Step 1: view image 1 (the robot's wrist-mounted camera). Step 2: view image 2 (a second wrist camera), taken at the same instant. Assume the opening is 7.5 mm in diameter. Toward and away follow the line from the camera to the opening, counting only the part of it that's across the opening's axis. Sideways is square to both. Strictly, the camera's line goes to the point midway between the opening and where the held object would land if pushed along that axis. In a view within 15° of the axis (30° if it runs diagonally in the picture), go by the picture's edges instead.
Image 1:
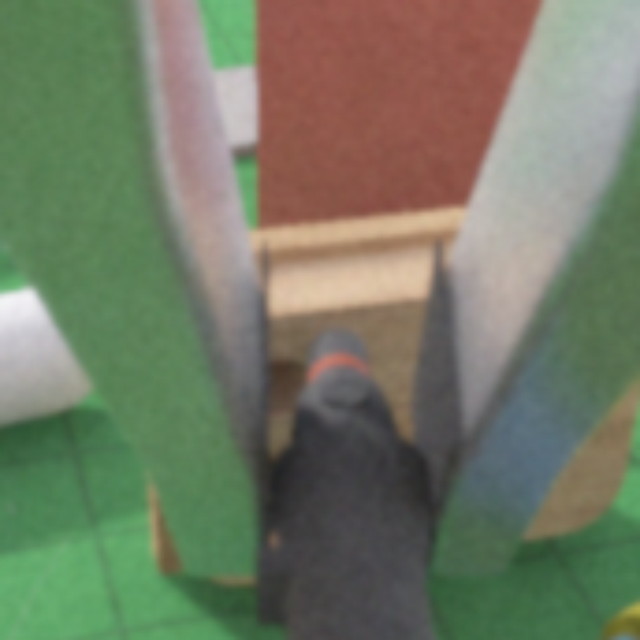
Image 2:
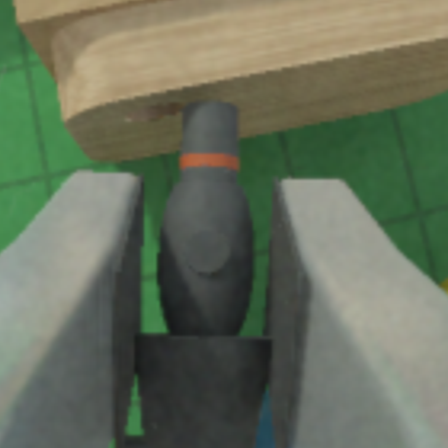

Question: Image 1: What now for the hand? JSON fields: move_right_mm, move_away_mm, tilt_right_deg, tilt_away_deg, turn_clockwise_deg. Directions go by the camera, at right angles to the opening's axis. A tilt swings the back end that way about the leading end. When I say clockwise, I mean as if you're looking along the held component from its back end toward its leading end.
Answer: {"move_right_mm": -7.7, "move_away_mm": 2.0, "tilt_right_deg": 12, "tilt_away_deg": 6, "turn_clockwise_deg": 0}
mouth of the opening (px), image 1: (277, 388)
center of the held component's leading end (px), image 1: (337, 353)
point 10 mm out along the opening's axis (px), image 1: (299, 438)
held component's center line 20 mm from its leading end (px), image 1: (345, 456)
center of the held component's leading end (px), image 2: (210, 107)
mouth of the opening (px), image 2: (156, 112)
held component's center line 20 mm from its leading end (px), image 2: (205, 280)
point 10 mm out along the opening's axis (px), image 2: (171, 192)
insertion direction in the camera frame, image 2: [-0.19, -0.96, 0.21]
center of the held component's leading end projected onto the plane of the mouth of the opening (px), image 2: (207, 92)
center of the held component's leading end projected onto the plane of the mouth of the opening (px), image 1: (333, 344)
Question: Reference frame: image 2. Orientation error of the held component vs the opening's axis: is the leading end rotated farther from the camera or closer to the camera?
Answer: farther
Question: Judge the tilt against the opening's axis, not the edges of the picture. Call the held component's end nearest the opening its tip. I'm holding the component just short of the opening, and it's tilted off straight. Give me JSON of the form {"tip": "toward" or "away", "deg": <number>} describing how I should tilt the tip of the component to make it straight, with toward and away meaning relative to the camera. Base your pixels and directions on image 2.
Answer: {"tip": "toward", "deg": 2}
